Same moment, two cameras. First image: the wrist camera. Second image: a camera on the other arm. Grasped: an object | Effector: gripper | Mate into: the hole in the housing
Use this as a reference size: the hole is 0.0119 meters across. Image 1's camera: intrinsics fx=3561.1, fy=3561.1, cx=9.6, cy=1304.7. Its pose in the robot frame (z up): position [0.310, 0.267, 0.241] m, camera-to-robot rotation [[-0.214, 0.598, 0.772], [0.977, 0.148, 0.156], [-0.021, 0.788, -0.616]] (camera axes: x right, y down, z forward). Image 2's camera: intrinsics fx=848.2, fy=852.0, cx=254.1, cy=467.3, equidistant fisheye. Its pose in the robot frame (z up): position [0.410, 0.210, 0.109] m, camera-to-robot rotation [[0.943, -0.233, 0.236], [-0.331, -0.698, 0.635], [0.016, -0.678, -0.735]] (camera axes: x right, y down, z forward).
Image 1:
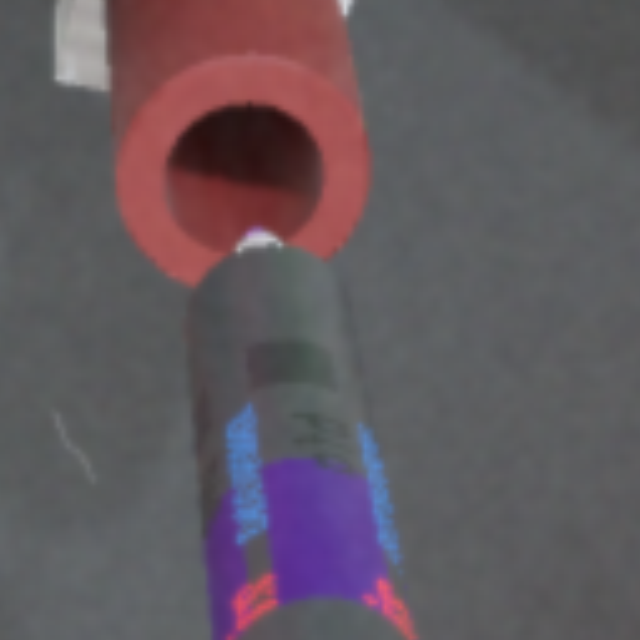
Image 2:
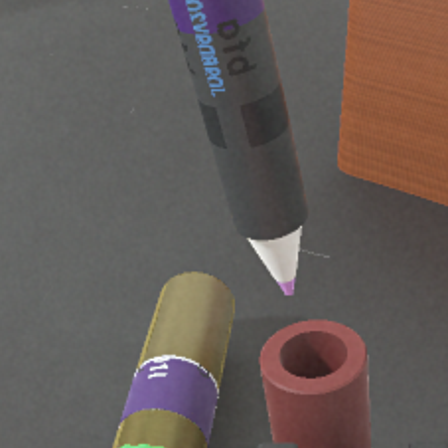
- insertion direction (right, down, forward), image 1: [-0.01, -0.69, 0.73]
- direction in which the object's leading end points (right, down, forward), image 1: [0.00, -0.61, 0.79]
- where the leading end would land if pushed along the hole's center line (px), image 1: (243, 138)
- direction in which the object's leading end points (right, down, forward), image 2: [0.20, 0.58, 0.79]
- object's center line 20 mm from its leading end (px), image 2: (264, 192)
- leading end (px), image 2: (289, 293)
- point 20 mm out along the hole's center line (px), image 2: (302, 260)
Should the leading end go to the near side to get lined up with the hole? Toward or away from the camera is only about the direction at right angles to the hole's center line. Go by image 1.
no
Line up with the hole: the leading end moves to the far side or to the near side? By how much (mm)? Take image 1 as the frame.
3 mm to the far side
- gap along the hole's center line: 15 mm
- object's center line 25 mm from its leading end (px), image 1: (277, 383)
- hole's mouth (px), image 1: (243, 179)
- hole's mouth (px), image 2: (313, 354)
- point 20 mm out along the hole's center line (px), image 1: (261, 312)
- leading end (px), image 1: (256, 236)
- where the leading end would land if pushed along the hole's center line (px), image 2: (298, 362)
